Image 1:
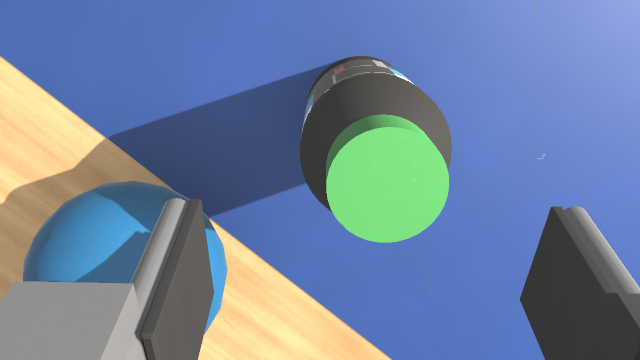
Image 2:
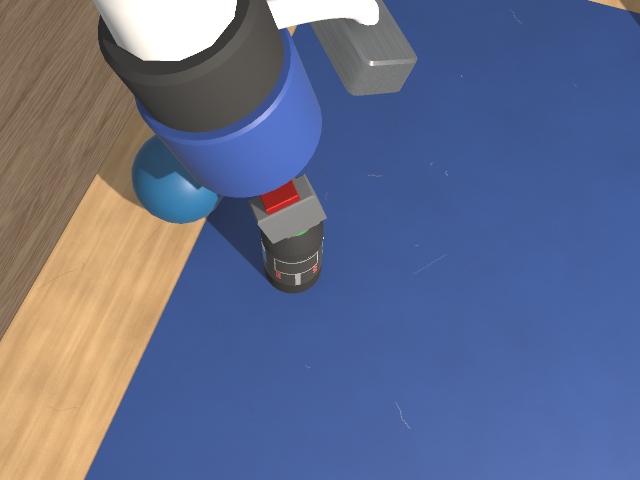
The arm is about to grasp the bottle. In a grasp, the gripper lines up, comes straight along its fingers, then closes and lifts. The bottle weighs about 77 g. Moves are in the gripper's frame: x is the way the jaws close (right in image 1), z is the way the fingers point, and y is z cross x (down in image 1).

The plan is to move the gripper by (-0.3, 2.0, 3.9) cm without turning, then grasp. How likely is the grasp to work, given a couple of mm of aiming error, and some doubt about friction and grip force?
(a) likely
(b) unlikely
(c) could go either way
c

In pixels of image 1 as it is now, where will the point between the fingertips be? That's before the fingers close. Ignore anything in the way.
(343, 210)

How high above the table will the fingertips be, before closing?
7.2 cm

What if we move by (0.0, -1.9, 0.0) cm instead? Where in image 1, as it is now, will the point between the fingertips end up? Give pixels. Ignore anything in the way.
(379, 164)

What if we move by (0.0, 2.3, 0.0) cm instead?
(362, 334)

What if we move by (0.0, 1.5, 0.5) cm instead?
(364, 288)

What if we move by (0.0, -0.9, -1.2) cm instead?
(380, 259)

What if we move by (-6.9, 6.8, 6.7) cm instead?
(157, 264)

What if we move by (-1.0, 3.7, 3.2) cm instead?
(315, 272)
